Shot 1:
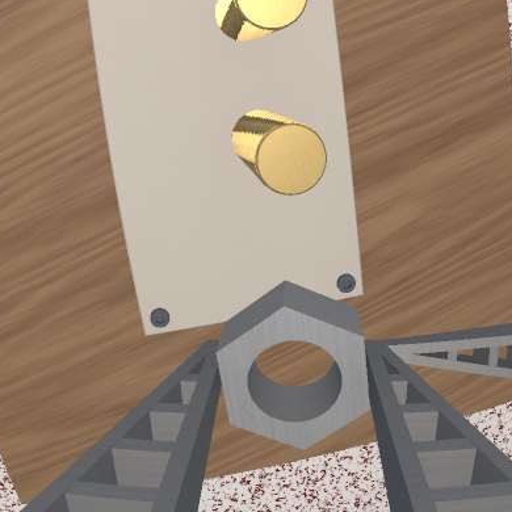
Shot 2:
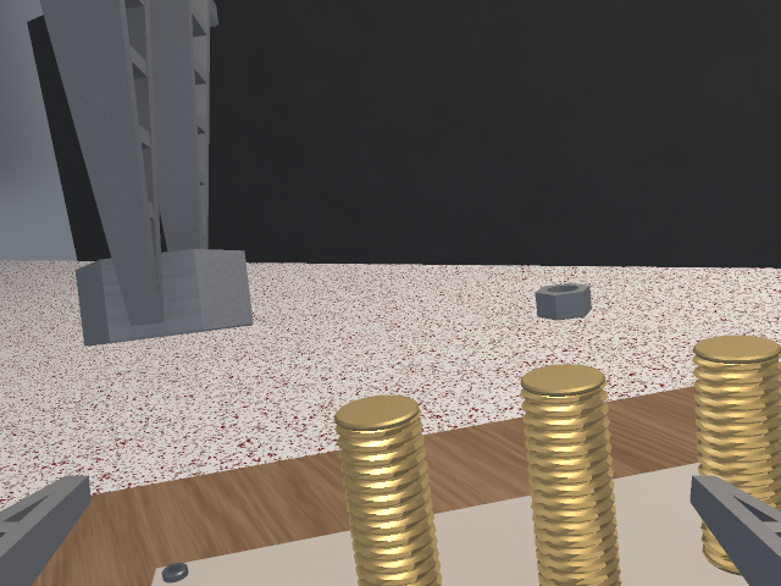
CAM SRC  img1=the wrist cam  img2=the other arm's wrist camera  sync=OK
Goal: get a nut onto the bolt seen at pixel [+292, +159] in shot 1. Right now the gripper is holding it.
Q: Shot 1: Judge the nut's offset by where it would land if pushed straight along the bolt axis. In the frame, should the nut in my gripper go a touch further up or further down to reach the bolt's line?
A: up

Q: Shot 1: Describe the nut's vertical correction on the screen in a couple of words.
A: Move it up

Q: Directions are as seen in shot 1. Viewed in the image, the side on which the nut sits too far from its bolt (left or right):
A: Left

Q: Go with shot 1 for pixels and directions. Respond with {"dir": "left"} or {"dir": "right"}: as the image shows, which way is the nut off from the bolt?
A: {"dir": "left"}

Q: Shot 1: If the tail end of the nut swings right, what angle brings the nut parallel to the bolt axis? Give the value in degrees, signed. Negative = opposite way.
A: +12
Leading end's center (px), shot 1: [294, 349]
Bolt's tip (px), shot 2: [376, 408]
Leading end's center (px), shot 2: [170, 335]
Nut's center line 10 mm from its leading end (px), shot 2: [163, 280]
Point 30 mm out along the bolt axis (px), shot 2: [353, 243]
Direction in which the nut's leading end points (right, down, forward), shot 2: [0.13, 0.99, -0.02]
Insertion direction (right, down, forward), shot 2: [0.13, 0.97, 0.20]
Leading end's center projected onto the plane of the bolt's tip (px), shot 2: [187, 427]
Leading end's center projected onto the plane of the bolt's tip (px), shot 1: [277, 315]
